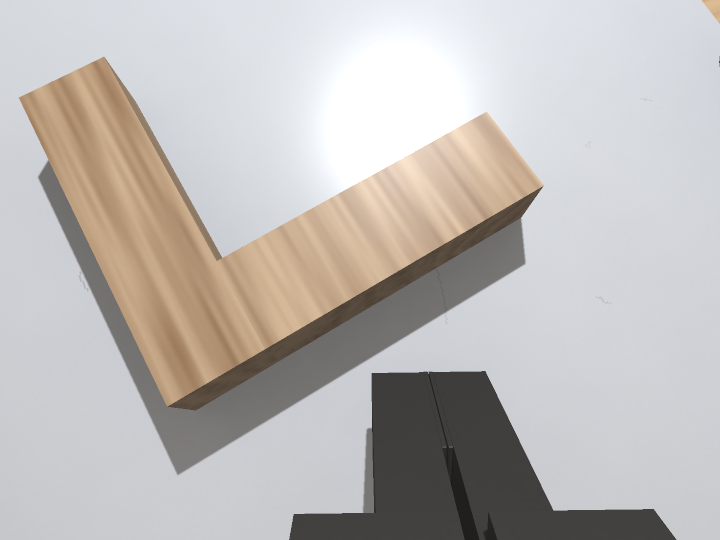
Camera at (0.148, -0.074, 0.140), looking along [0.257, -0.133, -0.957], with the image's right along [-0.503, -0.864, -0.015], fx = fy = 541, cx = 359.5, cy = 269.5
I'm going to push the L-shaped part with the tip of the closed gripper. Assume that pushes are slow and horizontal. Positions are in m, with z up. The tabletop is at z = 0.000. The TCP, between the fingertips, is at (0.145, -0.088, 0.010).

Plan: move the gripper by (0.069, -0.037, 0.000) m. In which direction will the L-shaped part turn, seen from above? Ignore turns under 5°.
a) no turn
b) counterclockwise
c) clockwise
b

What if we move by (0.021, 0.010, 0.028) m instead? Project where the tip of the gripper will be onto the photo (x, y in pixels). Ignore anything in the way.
(338, 336)

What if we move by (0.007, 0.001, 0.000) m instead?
(407, 388)

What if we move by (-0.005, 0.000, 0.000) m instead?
(439, 433)

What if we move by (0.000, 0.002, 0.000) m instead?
(420, 417)

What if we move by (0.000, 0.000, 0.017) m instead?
(436, 410)

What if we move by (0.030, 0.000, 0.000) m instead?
(360, 302)
